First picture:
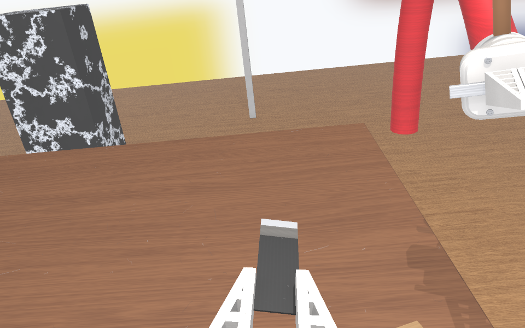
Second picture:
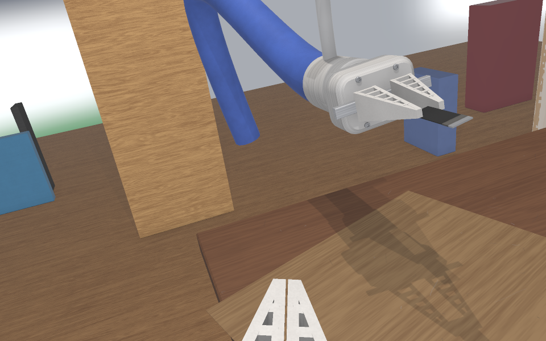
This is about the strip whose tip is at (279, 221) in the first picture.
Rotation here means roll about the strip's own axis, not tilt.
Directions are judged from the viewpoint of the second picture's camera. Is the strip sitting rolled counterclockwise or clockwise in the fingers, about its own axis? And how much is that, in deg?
counterclockwise, 5.2°

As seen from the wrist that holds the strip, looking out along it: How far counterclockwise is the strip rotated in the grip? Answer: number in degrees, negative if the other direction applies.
-5.2

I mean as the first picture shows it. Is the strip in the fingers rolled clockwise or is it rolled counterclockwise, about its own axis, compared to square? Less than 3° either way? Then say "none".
clockwise
